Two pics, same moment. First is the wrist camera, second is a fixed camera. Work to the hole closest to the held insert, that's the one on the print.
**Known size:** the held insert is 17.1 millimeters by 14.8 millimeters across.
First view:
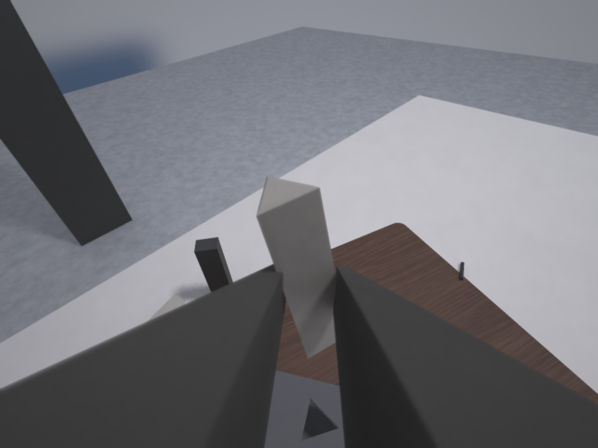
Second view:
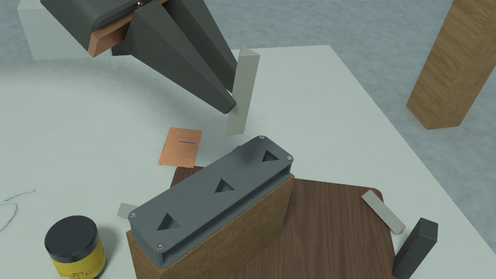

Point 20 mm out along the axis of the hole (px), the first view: [315, 408]
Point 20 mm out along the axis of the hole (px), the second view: [224, 172]
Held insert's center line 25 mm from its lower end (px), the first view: [310, 299]

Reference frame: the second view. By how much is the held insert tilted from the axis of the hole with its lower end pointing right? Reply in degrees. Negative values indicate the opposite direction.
-5.4
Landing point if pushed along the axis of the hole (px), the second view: [227, 192]

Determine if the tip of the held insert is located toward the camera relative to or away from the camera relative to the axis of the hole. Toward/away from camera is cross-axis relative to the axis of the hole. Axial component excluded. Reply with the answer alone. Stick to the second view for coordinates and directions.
Toward

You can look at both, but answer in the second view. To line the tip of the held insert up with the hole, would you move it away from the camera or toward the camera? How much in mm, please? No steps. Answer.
Away, 7.5 mm
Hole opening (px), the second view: [223, 186]
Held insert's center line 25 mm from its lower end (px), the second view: [236, 106]
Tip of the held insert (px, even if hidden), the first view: [321, 338]

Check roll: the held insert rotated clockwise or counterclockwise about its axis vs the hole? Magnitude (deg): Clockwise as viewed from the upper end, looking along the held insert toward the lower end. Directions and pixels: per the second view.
Counterclockwise, 11.5°

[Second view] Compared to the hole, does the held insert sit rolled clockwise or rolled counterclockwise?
Counterclockwise

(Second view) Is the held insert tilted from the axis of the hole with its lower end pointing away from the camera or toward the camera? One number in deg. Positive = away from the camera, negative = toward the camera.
-5.4
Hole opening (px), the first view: [316, 421]
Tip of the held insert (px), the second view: [231, 132]

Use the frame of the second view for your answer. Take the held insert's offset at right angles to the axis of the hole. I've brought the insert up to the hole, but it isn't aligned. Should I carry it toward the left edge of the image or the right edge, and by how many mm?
The left edge, 3.7 mm

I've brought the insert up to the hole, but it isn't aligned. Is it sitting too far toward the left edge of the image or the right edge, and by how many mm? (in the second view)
The right edge, 3.7 mm
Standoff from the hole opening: 76.5 mm
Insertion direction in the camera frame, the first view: [0.07, 0.74, 0.67]
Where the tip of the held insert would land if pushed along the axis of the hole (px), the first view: [324, 407]
